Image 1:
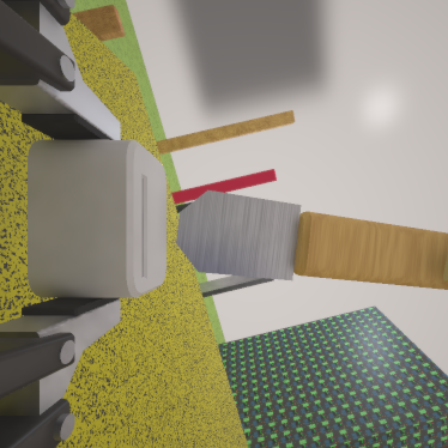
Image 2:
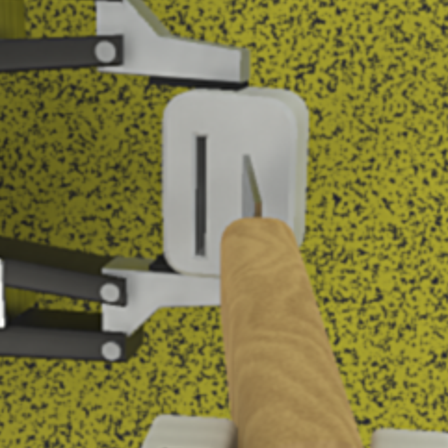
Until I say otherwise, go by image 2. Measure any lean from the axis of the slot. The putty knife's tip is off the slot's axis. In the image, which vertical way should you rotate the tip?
Down
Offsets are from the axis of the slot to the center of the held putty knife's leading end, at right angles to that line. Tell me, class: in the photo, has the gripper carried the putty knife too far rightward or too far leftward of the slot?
It has carried it too far rightward.
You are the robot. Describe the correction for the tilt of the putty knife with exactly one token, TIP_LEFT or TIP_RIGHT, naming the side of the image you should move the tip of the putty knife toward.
TIP_RIGHT
